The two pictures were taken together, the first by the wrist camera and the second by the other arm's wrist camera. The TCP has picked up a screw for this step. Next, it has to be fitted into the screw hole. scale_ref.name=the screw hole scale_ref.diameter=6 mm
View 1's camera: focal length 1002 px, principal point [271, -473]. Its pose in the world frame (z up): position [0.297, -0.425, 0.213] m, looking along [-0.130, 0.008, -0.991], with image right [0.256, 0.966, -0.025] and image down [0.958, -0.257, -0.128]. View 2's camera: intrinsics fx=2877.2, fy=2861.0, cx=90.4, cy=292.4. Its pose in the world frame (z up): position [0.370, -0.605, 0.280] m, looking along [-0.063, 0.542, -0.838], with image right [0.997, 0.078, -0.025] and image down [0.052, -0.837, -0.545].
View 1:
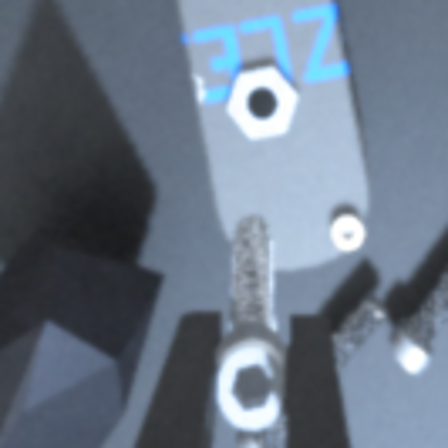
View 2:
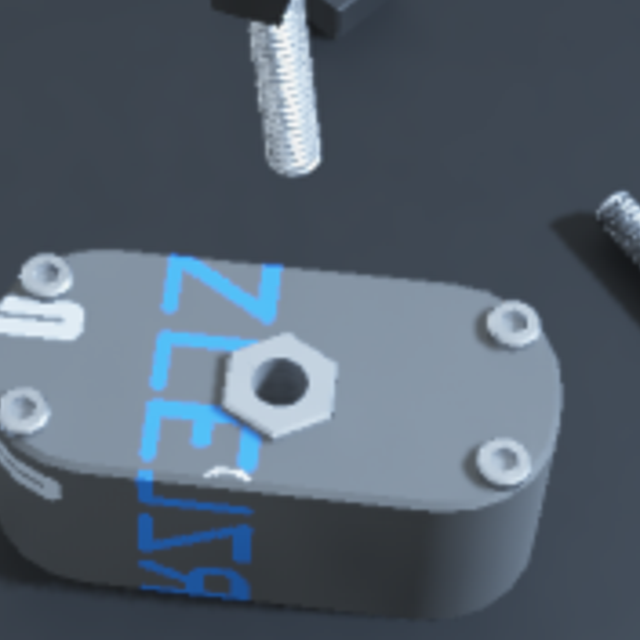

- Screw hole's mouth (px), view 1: [262, 103]
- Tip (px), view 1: [252, 233]
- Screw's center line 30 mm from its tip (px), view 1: [251, 353]
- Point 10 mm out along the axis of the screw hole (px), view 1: [260, 130]
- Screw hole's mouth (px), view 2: [279, 382]
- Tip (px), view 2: [293, 157]
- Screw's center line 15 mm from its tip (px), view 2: [280, 46]
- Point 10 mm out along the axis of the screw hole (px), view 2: [282, 330]
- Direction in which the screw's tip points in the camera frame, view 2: [0.13, 0.61, 0.78]
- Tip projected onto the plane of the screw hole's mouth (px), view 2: [280, 382]
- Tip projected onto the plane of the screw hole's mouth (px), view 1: [262, 103]
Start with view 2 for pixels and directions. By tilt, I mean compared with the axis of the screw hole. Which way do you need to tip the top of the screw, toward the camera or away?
toward
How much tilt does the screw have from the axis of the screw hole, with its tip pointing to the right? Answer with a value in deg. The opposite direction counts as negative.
7
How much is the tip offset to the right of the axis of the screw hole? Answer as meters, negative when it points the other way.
0.000
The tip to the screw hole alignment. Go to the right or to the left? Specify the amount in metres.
0.000 m
